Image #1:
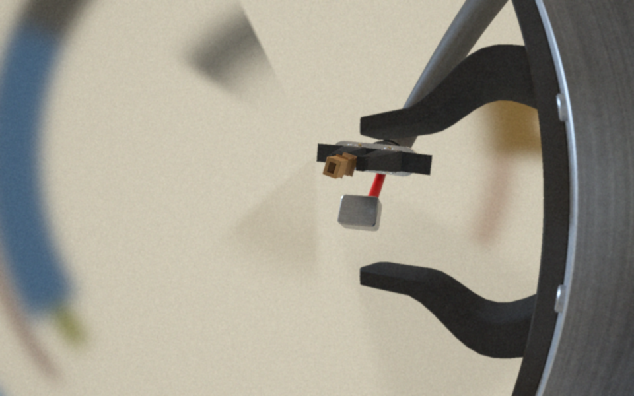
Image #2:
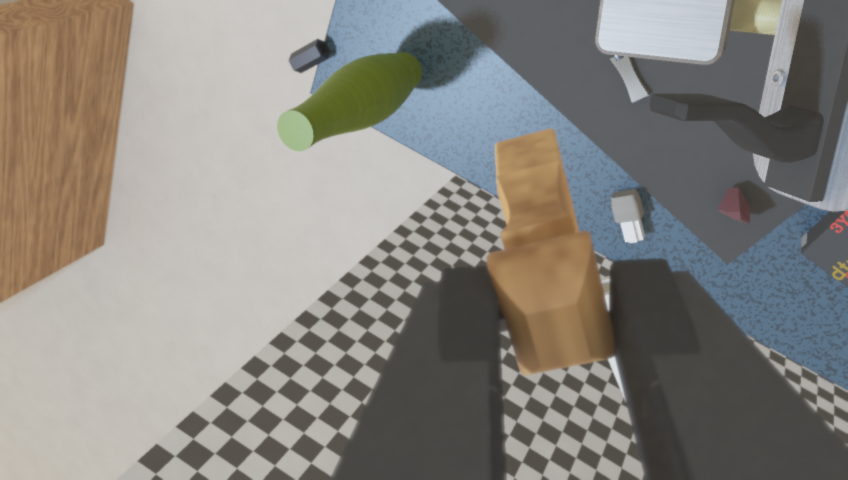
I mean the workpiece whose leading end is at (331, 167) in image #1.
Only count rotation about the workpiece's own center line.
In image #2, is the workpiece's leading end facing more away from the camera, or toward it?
Away
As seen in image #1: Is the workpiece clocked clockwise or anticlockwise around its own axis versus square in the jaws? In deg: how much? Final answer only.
Clockwise, 12 deg
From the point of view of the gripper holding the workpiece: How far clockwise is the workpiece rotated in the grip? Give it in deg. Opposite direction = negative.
-12
